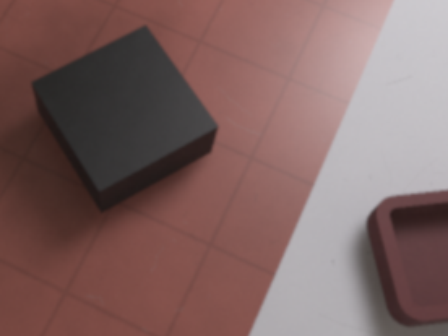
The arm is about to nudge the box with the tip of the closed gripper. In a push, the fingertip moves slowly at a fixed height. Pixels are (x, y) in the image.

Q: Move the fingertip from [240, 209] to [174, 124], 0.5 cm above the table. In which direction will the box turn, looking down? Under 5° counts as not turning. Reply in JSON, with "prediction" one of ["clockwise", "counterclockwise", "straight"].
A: {"prediction": "counterclockwise"}
